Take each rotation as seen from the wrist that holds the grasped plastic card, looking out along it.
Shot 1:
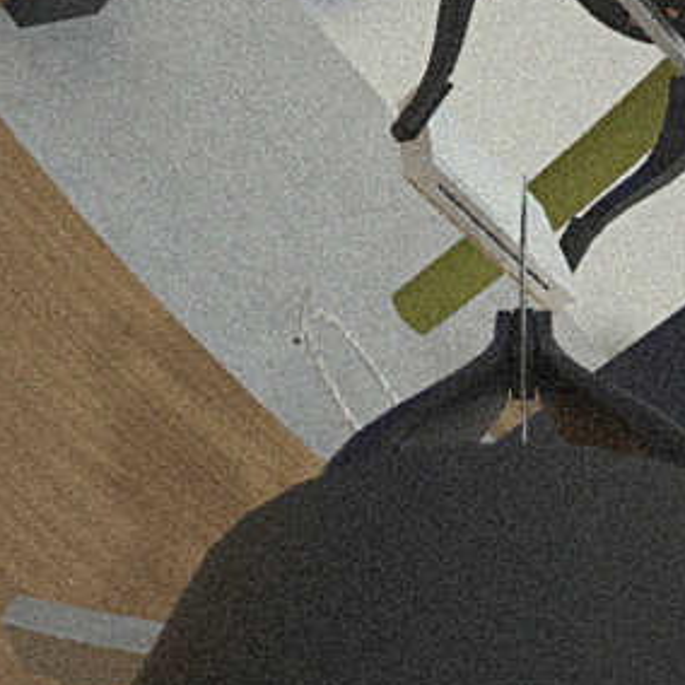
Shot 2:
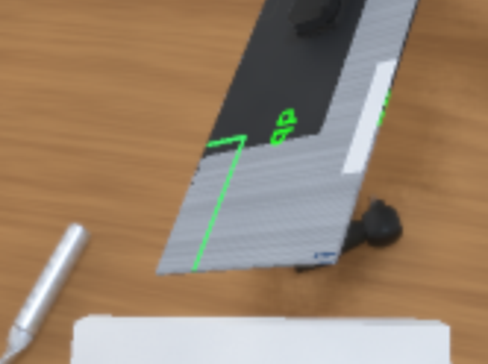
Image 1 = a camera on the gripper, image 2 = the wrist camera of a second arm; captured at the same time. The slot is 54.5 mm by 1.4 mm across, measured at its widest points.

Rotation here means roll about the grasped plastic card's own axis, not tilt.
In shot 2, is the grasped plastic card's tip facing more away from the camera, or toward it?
Toward
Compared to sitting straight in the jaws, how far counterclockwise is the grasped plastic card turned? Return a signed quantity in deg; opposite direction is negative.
0
